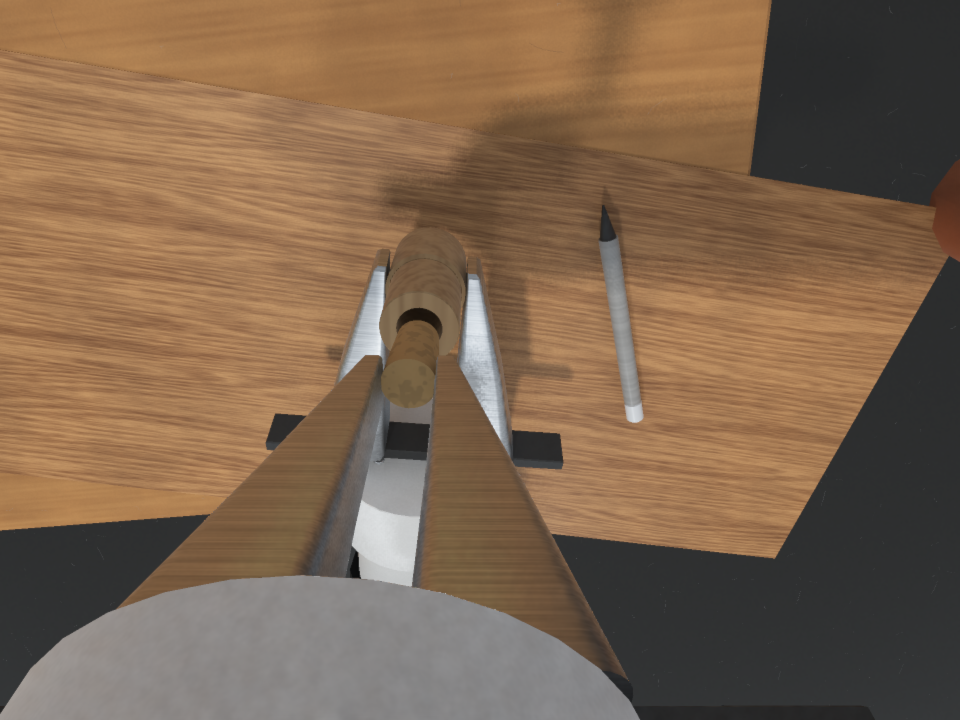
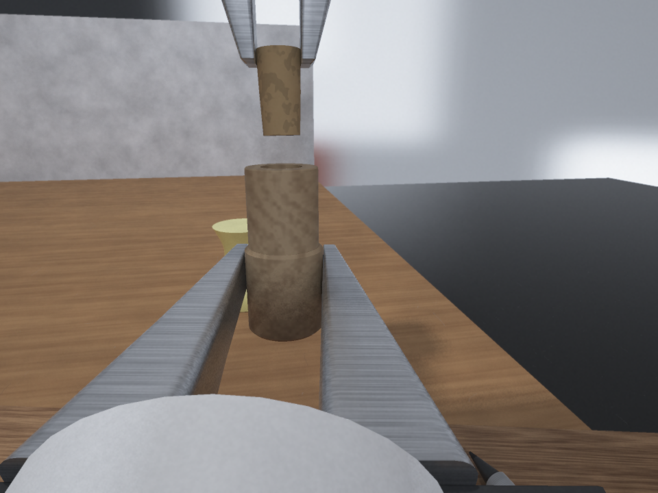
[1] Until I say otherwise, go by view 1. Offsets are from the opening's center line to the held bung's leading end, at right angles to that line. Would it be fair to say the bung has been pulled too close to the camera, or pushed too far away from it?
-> pulled

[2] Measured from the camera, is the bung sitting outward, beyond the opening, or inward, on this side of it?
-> Inward

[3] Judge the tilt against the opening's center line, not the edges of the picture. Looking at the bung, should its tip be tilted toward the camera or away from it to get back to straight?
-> toward
